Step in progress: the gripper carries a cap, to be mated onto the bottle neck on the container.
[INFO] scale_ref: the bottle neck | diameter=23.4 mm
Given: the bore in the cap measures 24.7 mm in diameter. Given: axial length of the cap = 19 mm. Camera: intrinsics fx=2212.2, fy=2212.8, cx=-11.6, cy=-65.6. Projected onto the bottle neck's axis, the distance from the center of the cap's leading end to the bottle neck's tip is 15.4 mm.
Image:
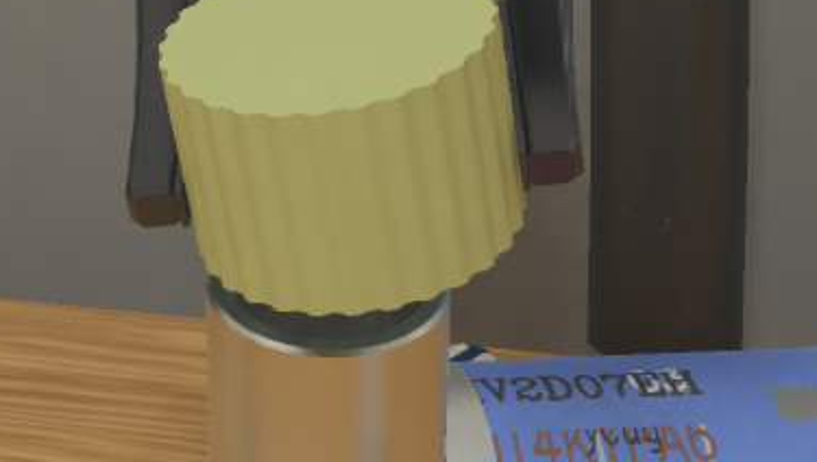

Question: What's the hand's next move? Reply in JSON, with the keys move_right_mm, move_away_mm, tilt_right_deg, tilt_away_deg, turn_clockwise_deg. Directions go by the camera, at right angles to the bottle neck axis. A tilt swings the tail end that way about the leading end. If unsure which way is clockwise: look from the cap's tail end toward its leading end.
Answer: {"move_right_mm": -2.8, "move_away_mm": 12.8, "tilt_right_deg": 9, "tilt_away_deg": -1, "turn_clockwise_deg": 0}
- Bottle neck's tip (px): [327, 279]
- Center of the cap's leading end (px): [359, 219]
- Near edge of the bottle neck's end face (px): [326, 350]
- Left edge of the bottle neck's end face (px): [210, 275]
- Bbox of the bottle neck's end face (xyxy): [210, 214, 445, 350]
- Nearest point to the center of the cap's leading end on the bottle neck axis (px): [328, 141]
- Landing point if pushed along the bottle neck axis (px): [357, 361]
